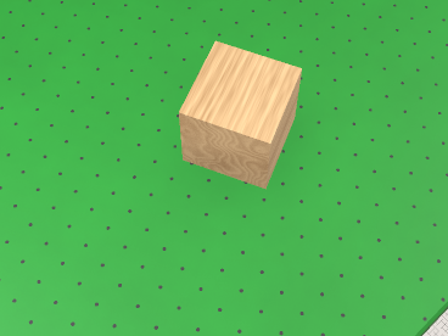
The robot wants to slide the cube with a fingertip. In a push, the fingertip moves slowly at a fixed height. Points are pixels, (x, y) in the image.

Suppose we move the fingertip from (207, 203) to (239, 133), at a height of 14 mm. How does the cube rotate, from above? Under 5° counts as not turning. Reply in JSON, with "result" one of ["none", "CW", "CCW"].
{"result": "none"}

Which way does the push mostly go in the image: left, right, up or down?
up
